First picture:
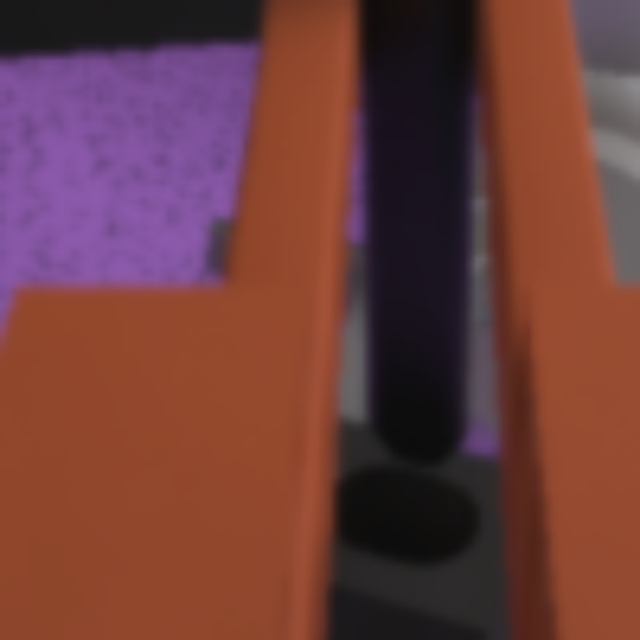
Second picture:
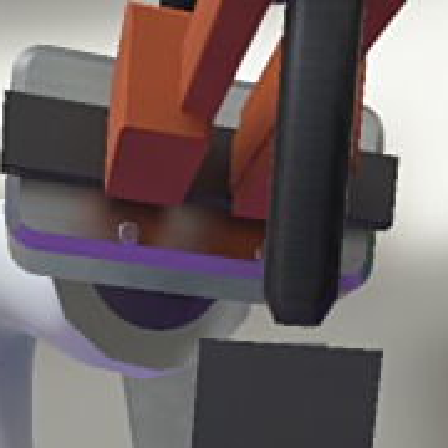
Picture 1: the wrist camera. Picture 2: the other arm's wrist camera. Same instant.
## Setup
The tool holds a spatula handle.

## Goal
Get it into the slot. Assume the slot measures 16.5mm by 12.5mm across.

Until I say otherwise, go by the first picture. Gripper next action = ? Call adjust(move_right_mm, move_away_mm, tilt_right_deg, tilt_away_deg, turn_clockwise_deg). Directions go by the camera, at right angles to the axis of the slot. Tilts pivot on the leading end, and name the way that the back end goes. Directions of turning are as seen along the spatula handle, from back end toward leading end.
adjust(-1.7, -5.2, 0, 3, 1)
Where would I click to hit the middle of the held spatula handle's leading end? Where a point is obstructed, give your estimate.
[418, 449]
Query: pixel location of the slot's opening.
[402, 513]
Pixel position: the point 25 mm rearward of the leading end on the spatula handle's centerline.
[418, 261]
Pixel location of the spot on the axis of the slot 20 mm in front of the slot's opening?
[402, 357]
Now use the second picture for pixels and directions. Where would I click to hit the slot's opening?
[296, 353]
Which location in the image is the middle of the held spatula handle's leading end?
[297, 323]
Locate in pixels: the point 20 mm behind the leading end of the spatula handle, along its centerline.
[309, 179]
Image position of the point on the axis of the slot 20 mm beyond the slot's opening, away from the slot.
[309, 215]
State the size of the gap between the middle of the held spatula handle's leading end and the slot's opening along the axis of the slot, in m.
0.004
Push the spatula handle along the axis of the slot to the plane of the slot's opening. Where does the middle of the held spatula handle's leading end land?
[295, 349]
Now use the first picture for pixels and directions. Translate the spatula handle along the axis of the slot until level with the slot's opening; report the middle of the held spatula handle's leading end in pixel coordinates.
[418, 476]
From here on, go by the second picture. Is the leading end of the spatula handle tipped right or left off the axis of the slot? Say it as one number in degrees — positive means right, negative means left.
1
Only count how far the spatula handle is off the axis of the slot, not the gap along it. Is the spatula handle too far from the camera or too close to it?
Too close to the camera, by 5 mm.
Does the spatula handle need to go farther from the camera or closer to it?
Farther from the camera, by 5 mm.
